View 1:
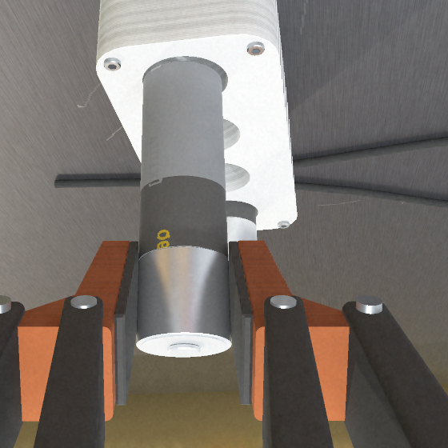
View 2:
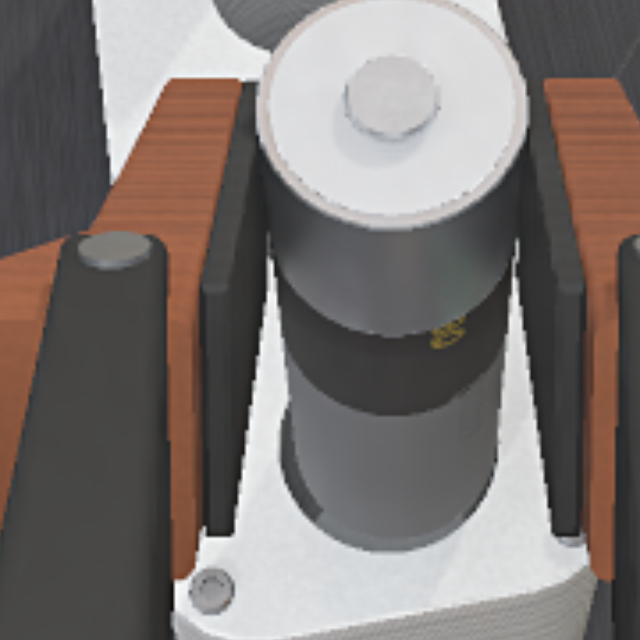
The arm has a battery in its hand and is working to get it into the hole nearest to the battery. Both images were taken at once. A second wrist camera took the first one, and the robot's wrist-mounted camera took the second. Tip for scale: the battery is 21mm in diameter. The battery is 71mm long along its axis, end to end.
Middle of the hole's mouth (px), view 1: [185, 81]
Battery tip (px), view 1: [182, 82]
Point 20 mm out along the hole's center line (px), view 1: [185, 146]
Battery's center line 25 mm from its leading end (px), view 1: [182, 165]
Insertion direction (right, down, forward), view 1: [0.00, -0.87, 0.49]
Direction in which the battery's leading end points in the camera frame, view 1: [-0.01, -0.87, 0.49]
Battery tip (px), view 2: [395, 438]
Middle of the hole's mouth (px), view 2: [388, 441]
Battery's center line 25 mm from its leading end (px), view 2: [394, 340]
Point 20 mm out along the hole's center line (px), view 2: [387, 365]
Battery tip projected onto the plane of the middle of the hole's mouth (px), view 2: [395, 438]
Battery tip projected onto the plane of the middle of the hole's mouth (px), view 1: [182, 82]
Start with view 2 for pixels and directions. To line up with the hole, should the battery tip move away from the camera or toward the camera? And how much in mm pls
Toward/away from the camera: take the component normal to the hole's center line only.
0.3 mm toward
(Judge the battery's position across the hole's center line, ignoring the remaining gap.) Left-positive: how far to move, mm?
0.8 mm
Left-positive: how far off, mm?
-0.8 mm
